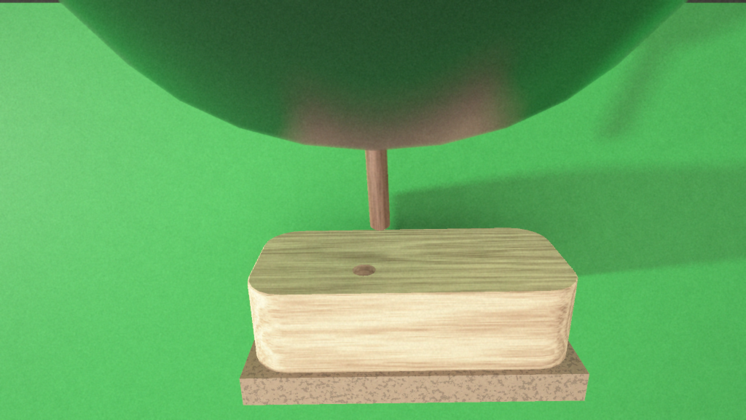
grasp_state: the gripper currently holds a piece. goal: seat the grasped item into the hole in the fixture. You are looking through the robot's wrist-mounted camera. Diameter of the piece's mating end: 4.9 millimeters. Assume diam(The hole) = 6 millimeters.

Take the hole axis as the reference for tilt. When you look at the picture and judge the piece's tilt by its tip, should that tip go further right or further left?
The tip should go further left.

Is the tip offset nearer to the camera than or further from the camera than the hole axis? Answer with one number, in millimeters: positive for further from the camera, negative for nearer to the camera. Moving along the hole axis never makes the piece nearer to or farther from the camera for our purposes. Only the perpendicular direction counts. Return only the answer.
0.7

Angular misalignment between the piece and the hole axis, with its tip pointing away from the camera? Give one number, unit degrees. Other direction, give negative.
13

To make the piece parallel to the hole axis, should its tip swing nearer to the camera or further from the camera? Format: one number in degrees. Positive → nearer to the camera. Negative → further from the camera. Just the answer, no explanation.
13

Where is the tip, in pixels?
(380, 226)

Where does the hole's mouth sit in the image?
(363, 270)

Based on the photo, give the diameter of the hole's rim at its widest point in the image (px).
24 px

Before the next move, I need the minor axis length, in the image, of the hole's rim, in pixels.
11 px

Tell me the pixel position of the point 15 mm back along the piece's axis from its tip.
(377, 173)

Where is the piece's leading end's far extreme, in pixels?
(379, 221)

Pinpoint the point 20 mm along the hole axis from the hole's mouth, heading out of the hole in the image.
(362, 195)

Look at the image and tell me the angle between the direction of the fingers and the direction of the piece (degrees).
47°

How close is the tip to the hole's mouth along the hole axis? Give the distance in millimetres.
11.8 mm

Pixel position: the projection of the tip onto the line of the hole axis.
(362, 227)

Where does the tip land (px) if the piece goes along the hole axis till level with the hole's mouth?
(380, 268)
